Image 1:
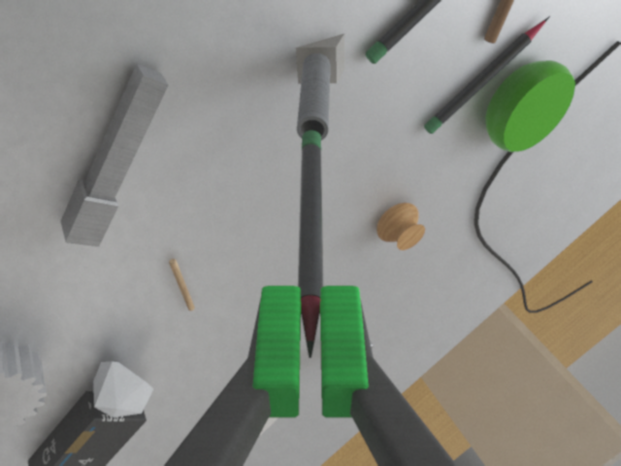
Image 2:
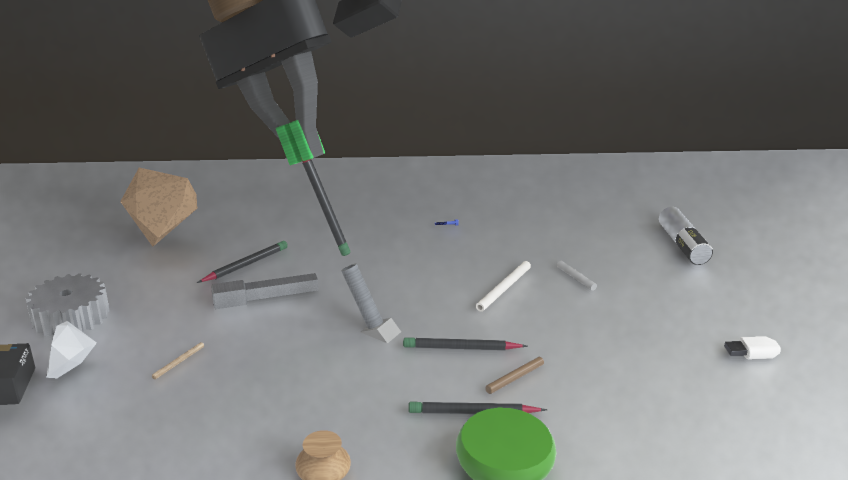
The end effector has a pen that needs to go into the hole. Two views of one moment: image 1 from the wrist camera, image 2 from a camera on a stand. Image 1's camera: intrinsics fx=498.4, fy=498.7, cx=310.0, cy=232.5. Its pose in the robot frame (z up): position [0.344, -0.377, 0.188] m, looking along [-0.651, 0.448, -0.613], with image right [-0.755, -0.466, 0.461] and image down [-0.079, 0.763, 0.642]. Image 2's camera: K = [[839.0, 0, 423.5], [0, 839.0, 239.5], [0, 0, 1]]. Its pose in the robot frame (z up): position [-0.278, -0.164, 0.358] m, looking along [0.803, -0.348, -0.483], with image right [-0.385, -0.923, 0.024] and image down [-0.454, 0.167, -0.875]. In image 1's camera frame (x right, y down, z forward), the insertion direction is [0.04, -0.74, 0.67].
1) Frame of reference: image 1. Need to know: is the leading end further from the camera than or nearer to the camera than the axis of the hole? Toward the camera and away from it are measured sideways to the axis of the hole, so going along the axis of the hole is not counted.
nearer
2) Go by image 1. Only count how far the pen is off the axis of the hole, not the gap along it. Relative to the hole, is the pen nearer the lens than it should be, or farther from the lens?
Nearer
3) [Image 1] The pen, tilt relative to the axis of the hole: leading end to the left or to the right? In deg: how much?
2 degrees left
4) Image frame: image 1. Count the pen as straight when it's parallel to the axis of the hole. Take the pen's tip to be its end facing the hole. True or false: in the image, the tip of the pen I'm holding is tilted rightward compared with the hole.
False
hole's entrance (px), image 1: (312, 129)
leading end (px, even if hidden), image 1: (311, 137)
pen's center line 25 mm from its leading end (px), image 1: (311, 182)
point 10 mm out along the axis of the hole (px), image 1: (311, 146)
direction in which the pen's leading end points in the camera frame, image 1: [0.00, -0.73, 0.68]
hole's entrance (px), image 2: (348, 267)
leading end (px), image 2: (346, 254)
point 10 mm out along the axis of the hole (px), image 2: (343, 255)
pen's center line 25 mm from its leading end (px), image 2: (333, 223)
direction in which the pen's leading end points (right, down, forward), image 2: [0.37, 0.91, 0.21]
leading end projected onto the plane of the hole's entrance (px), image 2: (351, 265)
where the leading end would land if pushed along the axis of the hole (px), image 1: (312, 122)
